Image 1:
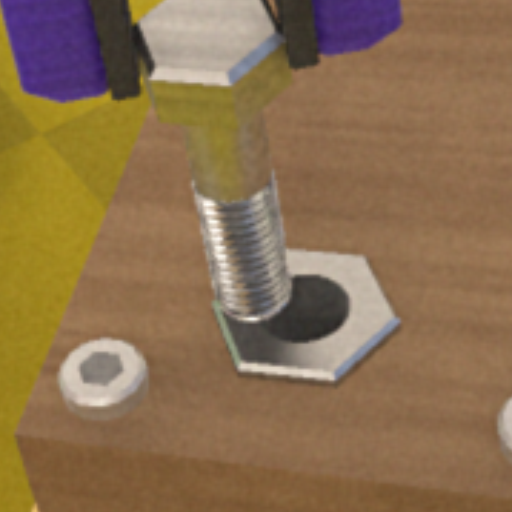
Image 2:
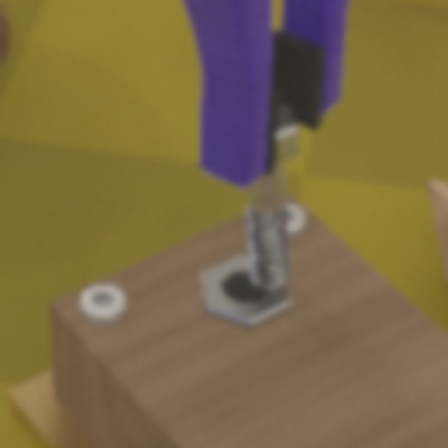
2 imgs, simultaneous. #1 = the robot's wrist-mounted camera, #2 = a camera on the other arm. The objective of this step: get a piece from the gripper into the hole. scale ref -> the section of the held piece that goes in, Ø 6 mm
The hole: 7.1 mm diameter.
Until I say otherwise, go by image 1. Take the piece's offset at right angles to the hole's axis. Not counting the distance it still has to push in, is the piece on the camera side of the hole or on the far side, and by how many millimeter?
On the far side, 2.0 mm.
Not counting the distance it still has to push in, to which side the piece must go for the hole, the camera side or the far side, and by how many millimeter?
To the camera side, 2.0 mm.
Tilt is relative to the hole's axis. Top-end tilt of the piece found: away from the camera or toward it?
The top end is tilted 5° toward the camera.
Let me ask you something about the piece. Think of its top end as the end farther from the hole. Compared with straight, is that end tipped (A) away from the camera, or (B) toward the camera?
B
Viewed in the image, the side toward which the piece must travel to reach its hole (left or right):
Right
